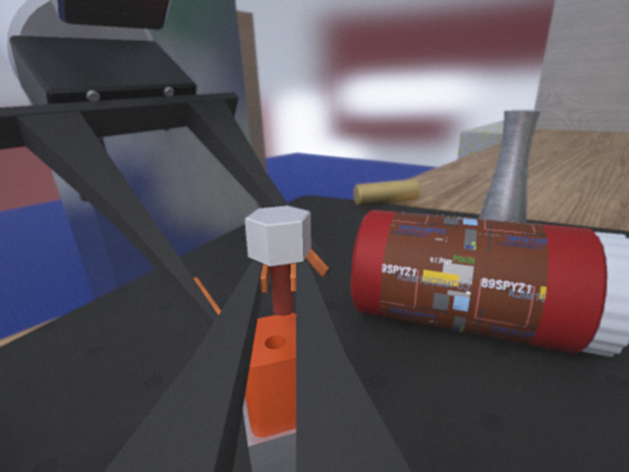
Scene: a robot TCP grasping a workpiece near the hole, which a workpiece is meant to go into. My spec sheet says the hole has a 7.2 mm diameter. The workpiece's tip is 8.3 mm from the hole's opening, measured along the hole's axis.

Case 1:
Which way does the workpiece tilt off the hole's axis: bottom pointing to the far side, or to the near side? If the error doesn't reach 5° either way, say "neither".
neither
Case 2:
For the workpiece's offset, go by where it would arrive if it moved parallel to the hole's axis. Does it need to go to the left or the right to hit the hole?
left
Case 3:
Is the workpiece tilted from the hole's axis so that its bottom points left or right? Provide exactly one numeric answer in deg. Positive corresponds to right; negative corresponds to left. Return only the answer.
-1
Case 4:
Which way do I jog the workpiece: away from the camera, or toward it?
toward
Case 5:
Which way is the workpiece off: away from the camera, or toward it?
away
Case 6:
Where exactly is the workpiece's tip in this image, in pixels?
[283, 310]
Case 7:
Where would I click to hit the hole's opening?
[275, 342]
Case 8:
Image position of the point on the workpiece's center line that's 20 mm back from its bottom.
[280, 257]
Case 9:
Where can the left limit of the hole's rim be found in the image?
[264, 343]
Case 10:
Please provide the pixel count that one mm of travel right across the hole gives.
3.0
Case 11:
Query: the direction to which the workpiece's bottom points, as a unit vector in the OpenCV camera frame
[0.02, 0.93, 0.37]
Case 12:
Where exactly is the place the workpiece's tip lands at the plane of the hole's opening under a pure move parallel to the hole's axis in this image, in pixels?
[285, 330]
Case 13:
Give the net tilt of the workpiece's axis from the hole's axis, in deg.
2
